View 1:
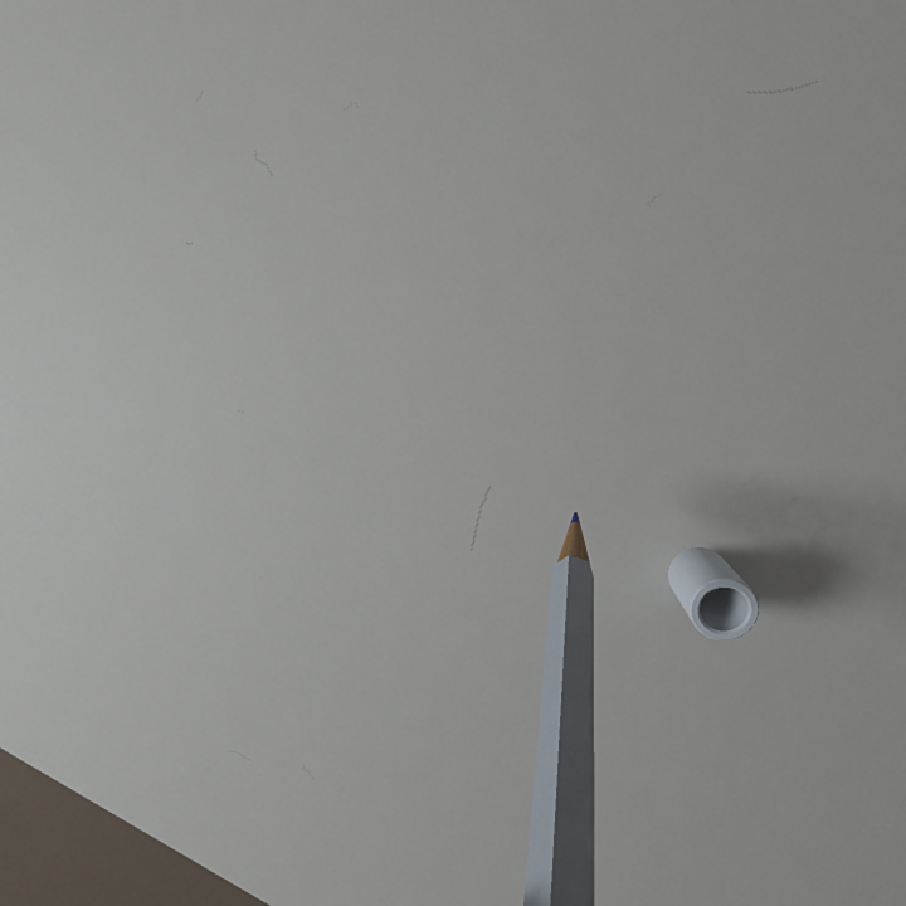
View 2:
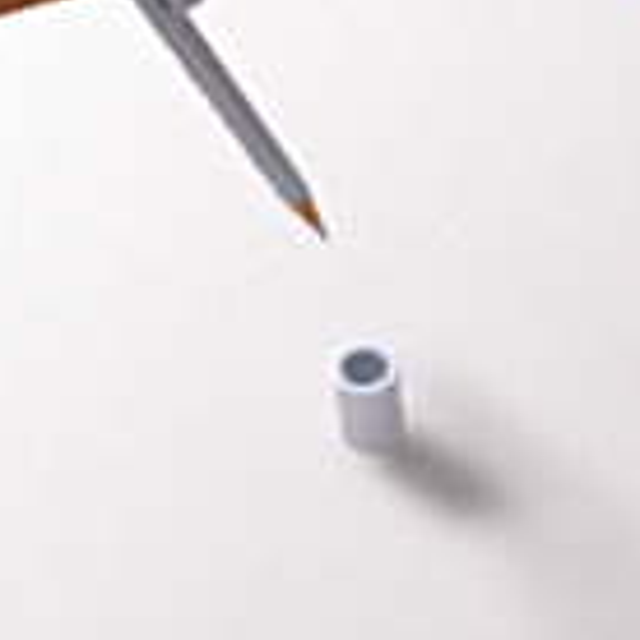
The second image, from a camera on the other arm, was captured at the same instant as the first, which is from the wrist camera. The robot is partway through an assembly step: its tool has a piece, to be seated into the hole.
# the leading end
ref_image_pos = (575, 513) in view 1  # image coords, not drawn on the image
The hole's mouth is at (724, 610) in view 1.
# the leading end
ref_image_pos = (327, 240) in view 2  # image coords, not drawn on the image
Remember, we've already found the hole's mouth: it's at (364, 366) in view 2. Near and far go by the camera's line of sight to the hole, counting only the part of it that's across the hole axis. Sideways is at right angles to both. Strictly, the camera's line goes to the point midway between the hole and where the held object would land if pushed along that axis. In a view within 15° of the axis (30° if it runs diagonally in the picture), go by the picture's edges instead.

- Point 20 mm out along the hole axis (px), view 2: (359, 309)
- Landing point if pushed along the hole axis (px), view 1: (575, 512)
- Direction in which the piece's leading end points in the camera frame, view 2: [0.34, 0.39, 0.86]
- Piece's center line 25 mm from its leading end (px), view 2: (289, 186)
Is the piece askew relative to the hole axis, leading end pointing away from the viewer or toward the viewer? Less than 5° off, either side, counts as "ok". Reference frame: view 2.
Away
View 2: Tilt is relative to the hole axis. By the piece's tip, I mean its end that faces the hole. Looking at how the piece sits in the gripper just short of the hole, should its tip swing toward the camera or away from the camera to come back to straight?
Its tip should swing 9° toward the camera.
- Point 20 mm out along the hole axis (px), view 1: (753, 649)
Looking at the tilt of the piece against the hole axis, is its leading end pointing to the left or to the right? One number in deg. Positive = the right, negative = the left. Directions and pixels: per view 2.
18
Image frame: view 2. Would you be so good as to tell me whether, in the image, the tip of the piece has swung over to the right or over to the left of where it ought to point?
It has swung 18° over to the right.
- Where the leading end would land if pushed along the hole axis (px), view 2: (328, 244)
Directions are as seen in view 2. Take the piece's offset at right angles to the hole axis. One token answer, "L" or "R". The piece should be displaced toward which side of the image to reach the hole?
R
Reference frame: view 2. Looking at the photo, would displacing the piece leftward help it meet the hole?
No
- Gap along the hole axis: 1.2 mm
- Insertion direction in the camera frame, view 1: [0.12, -0.17, 0.98]
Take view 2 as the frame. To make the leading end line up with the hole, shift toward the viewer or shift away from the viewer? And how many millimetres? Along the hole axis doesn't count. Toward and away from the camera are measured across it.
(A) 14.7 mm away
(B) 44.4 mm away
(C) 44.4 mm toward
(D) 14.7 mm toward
C
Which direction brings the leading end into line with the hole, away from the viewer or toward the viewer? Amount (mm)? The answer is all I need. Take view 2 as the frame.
44.4 mm toward
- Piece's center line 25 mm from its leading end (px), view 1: (572, 580)
